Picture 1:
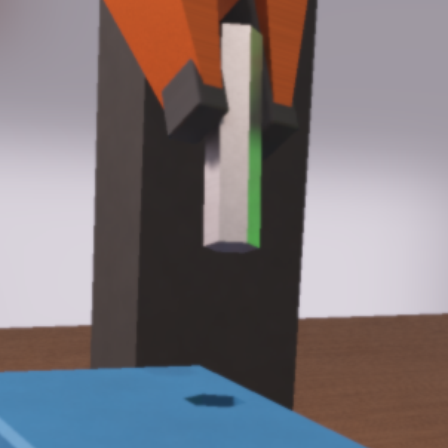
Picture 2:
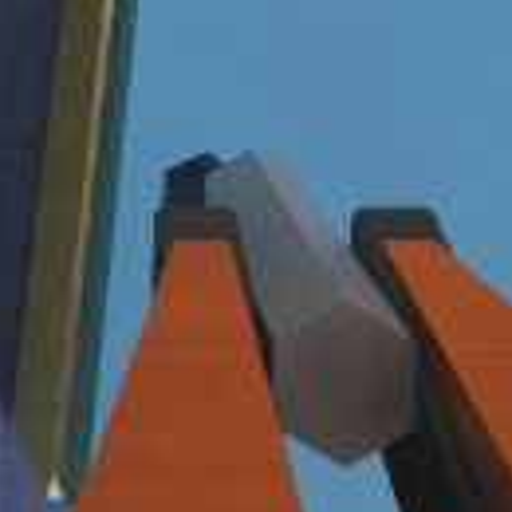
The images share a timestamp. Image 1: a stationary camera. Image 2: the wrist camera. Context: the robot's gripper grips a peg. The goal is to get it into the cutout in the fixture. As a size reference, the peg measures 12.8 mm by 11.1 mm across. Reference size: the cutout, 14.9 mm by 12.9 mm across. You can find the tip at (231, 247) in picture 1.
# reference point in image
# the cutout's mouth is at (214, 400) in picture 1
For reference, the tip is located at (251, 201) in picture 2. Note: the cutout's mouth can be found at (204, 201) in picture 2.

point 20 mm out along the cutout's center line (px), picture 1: (218, 316)
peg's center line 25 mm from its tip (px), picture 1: (233, 141)
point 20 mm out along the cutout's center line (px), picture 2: (239, 199)
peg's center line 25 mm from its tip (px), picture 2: (287, 271)
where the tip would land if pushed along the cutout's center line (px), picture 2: (186, 205)
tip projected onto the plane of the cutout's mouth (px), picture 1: (224, 399)

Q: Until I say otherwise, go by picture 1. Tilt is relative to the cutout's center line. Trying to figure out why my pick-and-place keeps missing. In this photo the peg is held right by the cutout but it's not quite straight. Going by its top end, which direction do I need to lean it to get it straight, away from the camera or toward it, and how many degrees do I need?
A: Toward the camera, 18°

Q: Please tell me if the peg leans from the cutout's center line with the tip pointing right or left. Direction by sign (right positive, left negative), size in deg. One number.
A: 2

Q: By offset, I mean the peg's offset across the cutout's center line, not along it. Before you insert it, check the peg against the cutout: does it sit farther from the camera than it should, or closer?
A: Farther

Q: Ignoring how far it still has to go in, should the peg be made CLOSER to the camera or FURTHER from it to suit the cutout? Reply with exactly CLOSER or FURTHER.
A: CLOSER

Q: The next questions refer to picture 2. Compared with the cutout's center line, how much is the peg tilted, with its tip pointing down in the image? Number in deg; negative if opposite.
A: -16

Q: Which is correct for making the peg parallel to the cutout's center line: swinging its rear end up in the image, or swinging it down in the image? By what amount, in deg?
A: 16° up
